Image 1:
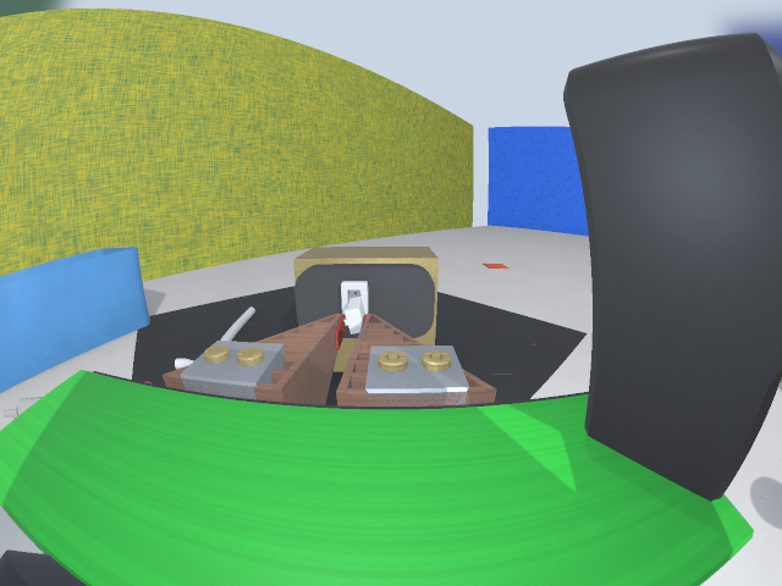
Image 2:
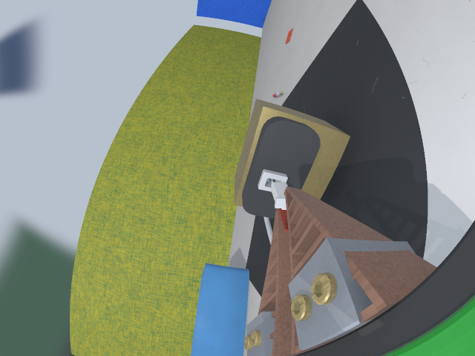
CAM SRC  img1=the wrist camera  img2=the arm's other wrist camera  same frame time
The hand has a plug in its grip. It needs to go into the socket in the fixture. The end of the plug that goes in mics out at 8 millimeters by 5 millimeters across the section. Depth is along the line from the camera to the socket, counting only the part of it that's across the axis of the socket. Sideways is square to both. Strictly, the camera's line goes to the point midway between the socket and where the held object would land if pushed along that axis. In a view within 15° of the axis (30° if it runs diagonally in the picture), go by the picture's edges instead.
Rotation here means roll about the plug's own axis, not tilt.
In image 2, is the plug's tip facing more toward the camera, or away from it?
away
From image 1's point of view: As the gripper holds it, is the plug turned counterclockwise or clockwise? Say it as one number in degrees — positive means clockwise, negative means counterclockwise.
-12.0
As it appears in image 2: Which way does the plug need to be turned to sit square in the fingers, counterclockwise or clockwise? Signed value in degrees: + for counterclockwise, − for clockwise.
-12.0
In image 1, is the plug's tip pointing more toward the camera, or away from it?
away
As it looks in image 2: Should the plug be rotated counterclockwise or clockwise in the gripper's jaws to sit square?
clockwise
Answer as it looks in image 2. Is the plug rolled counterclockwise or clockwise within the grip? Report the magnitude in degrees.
12.0 deg counterclockwise
